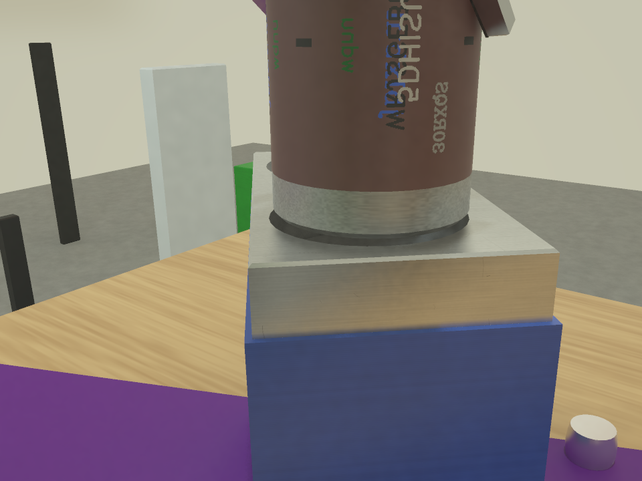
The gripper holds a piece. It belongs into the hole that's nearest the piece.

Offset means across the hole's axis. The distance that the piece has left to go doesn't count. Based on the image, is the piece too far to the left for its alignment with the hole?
No

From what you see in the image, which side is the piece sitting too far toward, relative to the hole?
The right

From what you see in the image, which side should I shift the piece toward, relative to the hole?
The left
